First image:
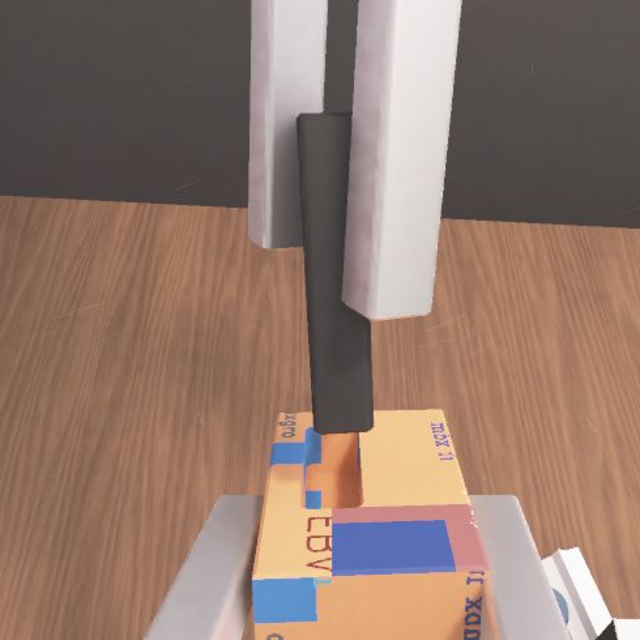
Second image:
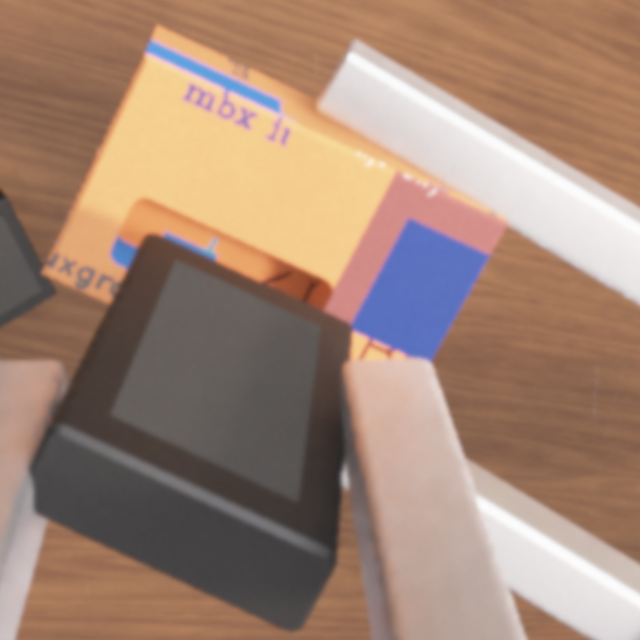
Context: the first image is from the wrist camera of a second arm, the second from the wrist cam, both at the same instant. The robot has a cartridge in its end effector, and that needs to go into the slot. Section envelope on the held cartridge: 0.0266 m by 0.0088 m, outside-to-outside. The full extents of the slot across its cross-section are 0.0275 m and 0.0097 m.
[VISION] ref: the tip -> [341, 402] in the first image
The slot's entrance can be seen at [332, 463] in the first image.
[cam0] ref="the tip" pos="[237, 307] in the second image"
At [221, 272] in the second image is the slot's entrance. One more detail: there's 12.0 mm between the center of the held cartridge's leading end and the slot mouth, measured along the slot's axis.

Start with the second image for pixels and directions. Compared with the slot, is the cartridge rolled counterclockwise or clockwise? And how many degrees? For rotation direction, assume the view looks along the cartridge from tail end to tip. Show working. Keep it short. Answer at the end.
Across its tip, its midline runs from [137, 260] to [336, 353]
Matched to the slot, that would run from [138, 258] to [335, 355]
So it's rolled about 1° counterclockwise
=> 1 degree counterclockwise

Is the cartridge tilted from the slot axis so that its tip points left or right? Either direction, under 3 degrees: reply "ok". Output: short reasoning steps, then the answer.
Tip at [237, 307]
30 mm back along its center line: [199, 441]
If it were straight, that would be at [226, 443]
The difference has a component of 26.9 px left
At about 10.68 px/mm, that's 26.9 / 10.68 = 2.5 mm
Its tail end leans asin(2.5 / 30) = 5° that way, so its tip points right
=> Right

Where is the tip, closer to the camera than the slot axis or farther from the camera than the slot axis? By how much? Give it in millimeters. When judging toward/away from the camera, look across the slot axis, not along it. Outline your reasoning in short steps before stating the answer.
The second image: tip at [237, 307], slot at [221, 272]
The first image: tip at [341, 402], slot at [332, 463]
Let g be the gap along the axis, d the offset away from the second image's camera, and s the offset to the right in the second image
s ≈ 2.2 mm
In the second image it looks 3.8 mm out along the axis: 0.4 g + 0.92 d - 0.02 s = 3.8
In the first image it looks 9.5 mm out along the axis: 0.87 g - 0.17 d - 0.46 s = 9.5
Solving: g = 11.9 mm, d = -1.0 mm
=> 1.0 mm closer

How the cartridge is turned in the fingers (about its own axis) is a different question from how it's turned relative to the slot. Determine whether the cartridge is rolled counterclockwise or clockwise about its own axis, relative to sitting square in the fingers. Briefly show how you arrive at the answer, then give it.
Across its tip, its midline runs from [137, 260] to [336, 353]
Square in the fingers, that would run from [129, 302] to [347, 311]
So it's rolled about 24° clockwise
=> Clockwise
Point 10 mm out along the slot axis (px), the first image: [331, 408]
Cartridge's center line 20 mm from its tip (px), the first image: [335, 279]
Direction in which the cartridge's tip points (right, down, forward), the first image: [0.03, 0.96, 0.26]
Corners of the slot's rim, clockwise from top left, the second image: [137, 193], [337, 284], [303, 348], [105, 259]
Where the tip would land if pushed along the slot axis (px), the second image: [240, 266]
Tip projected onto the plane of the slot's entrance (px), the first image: [342, 468]

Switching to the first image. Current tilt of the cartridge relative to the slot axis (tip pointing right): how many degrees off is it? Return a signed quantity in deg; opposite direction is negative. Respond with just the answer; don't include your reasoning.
+2
